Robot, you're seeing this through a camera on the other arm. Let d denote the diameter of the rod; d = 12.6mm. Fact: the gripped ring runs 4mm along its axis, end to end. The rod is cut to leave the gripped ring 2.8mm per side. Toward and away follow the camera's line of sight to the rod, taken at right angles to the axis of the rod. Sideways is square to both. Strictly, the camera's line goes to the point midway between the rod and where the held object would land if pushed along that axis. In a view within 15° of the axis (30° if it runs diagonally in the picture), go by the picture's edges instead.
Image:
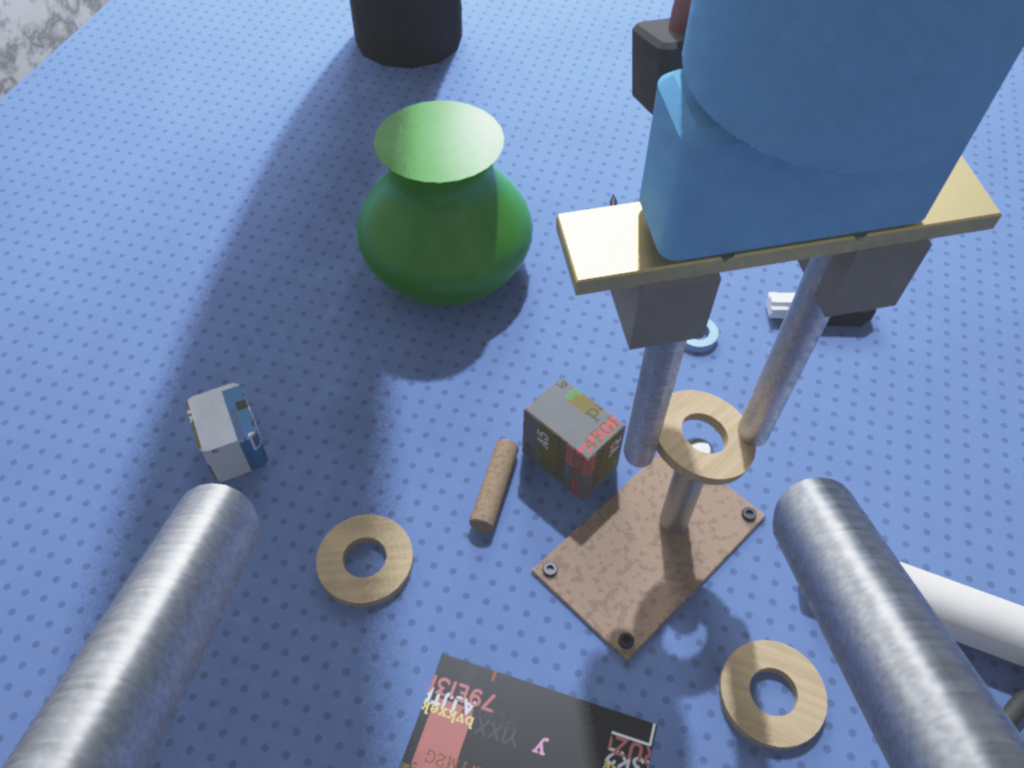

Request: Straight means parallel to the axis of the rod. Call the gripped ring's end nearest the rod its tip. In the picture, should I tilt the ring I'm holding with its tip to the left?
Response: No
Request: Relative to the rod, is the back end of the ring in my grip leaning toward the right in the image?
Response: Yes
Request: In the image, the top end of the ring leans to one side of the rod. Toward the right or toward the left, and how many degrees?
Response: Toward the right, 10.3°
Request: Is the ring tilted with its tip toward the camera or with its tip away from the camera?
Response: It's tilted 7.1° with its tip toward the camera.
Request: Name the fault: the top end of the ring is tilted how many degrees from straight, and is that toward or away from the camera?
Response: 7.1 degrees away from the camera
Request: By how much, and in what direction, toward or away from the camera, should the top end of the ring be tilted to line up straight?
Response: 7.1° toward the camera
